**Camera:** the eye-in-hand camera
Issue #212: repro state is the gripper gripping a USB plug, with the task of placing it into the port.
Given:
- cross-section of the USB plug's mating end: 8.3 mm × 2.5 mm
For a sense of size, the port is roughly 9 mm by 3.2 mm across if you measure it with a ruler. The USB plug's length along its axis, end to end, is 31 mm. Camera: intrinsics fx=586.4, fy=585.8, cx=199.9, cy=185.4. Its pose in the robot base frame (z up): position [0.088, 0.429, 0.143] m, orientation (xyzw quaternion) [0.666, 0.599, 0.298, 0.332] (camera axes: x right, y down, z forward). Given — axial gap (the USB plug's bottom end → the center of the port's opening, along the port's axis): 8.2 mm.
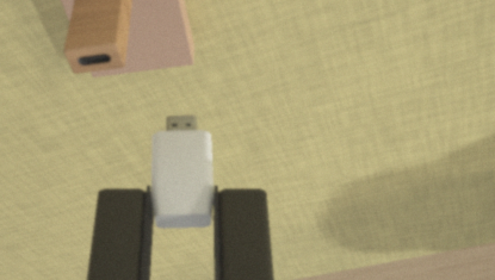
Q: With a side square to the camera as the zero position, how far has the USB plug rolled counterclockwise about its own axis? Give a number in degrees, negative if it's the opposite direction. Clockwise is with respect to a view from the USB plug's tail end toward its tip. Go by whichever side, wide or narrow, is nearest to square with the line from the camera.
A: 1
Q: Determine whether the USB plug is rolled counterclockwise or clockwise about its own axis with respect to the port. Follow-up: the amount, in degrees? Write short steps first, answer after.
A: Across its tip, its midline runs from (166, 117) to (196, 117)
Matched to the port, that would run from (166, 119) to (196, 115)
So it's rolled about 9° clockwise
So: 9 deg clockwise
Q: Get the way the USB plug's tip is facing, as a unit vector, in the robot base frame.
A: [-0.13, -0.02, -0.99]
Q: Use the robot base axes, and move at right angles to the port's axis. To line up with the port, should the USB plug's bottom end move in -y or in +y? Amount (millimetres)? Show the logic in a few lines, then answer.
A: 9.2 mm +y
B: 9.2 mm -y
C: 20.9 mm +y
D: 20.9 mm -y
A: Move right ≈ -24.0 mm, along [0.25, 0.97, 0.00]
Move away from the camera ≈ -9.4 mm, along [0.97, -0.25, 0.00]
y: -24.0 × 0.97 + -9.4 × -0.25 = -20.9 mm
So: D
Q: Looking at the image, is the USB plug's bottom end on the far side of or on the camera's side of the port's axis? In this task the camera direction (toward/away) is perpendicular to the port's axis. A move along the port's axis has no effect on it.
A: far side
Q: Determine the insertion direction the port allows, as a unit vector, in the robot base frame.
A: [0.00, 0.00, -1.00]
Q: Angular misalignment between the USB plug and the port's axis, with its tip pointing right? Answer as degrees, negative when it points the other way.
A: -3
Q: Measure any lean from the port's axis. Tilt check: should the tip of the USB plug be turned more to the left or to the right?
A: right
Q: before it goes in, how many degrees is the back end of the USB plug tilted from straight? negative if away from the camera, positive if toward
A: -7°
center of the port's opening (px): (94, 59)
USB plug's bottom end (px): (181, 117)
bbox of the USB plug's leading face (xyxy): [166, 114, 196, 120]
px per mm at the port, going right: 3.9
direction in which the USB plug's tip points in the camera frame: [-0.03, -0.87, 0.50]
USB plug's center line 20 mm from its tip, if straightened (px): (179, 176)
